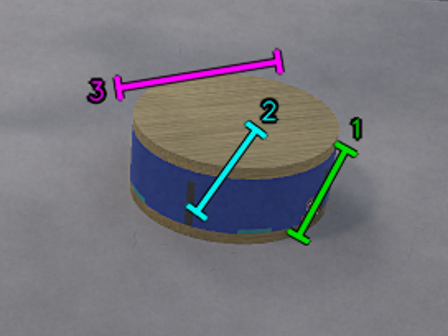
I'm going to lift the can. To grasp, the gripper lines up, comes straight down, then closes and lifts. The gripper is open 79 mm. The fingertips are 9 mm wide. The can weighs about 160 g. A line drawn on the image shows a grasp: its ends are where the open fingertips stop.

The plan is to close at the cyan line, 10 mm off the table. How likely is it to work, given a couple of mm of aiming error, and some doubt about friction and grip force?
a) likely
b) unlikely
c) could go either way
b
